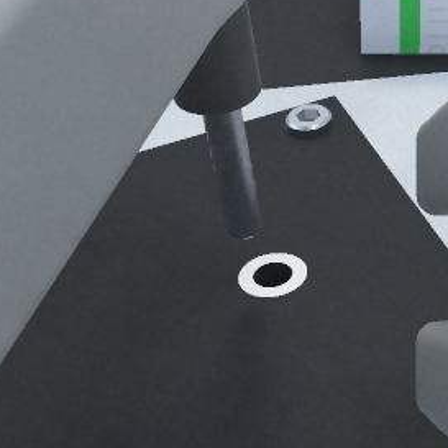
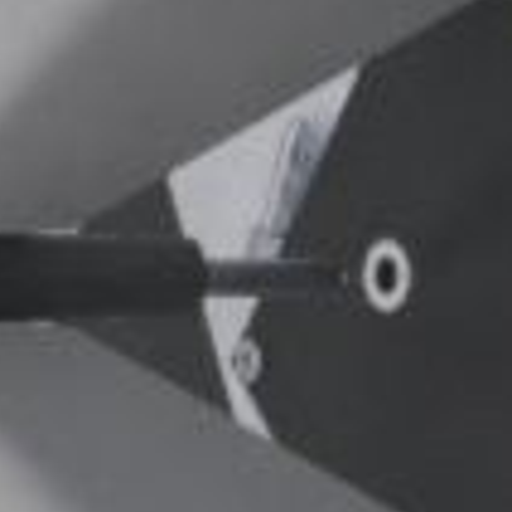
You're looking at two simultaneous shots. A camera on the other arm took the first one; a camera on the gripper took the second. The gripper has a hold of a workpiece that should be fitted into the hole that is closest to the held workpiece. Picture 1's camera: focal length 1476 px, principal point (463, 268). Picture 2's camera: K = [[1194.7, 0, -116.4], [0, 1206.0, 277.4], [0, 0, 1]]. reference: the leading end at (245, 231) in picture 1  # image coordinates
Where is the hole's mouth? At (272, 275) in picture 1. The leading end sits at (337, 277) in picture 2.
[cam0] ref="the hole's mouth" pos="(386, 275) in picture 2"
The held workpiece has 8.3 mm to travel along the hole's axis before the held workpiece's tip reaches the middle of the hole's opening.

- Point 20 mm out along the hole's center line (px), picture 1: (245, 128)
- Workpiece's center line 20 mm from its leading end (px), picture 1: (214, 73)
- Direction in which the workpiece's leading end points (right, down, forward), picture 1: [0.06, 0.77, 0.63]
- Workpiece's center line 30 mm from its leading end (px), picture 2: (82, 277)
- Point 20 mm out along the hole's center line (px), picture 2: (227, 275)
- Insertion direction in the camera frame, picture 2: [0.97, 0.00, 0.22]
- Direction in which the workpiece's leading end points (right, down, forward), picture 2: [0.97, 0.00, 0.22]
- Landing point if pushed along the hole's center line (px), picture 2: (403, 277)
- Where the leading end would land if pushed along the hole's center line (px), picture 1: (256, 290)

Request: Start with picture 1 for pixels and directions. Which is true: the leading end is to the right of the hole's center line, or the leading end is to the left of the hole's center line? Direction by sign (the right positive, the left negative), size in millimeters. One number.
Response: -2

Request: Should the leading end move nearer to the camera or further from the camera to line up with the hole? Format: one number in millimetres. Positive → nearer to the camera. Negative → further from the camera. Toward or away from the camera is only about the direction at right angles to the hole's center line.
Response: -2

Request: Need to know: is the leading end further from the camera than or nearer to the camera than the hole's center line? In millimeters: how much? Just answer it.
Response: Nearer, 2 mm
